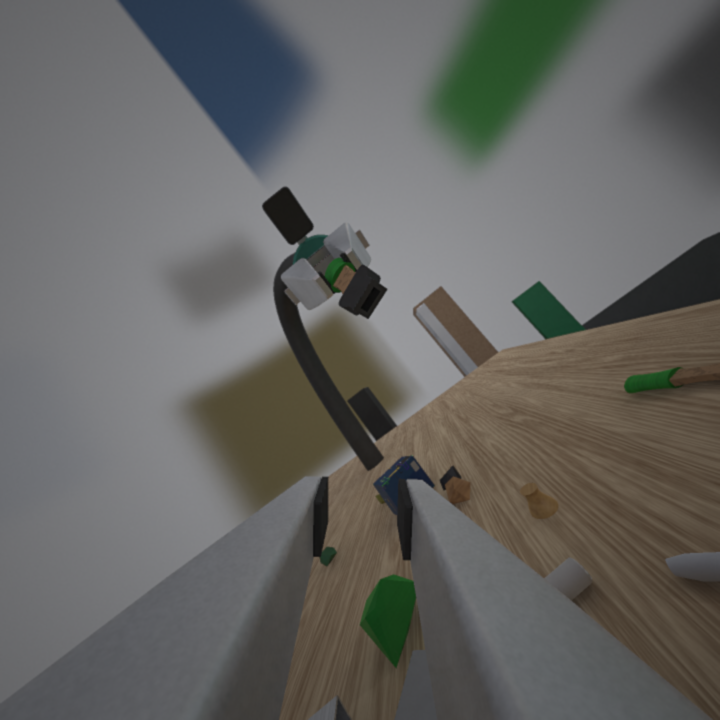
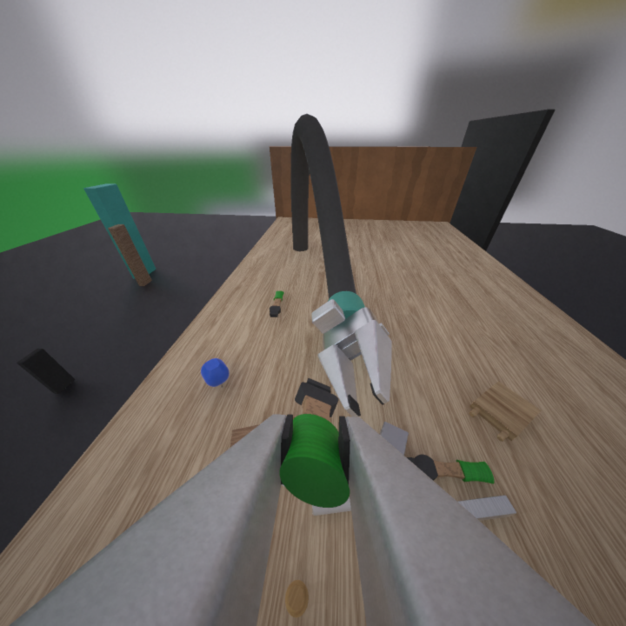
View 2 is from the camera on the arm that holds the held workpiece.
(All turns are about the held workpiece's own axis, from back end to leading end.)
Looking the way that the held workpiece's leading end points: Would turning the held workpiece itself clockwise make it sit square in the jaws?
no
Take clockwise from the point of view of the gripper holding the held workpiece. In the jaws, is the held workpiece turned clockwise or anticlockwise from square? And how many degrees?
clockwise, 21°
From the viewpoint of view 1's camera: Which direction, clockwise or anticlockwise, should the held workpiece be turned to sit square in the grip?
clockwise
